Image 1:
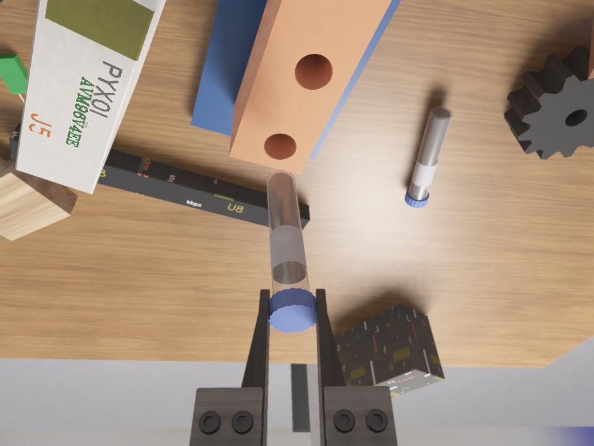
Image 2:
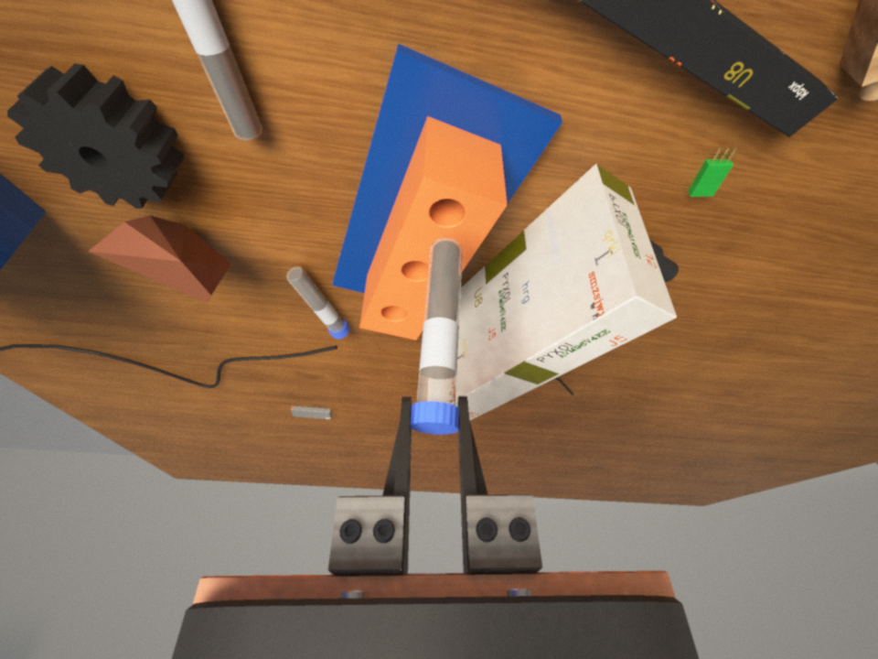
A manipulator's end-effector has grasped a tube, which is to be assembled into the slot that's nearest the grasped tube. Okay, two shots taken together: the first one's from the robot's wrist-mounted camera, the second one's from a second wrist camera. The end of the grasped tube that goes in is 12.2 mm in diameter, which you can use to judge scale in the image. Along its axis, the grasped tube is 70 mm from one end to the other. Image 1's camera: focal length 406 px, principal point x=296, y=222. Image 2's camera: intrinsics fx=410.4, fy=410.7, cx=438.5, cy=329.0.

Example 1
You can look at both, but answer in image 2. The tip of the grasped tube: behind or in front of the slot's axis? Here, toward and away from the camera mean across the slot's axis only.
In front
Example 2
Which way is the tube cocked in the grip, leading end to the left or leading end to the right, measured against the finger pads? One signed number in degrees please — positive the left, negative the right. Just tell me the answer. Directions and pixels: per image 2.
-4
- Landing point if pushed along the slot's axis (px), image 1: x=280, y=149
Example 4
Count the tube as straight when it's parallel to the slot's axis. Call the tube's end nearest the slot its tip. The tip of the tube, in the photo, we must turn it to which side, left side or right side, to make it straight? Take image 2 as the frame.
left
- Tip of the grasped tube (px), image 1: x=280, y=180
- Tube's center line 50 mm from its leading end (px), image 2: x=438, y=367
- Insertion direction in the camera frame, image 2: [0.02, -0.84, 0.54]
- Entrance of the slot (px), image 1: x=280, y=146
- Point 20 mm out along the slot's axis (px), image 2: x=446, y=249
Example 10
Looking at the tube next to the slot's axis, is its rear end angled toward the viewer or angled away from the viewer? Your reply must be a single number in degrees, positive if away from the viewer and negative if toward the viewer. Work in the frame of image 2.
6
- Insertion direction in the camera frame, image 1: [-0.04, -0.76, 0.65]
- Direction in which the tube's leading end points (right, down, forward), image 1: [-0.09, -0.69, 0.72]
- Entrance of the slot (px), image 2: x=447, y=213
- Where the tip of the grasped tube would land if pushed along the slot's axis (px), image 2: x=447, y=210
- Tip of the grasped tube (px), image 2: x=446, y=246
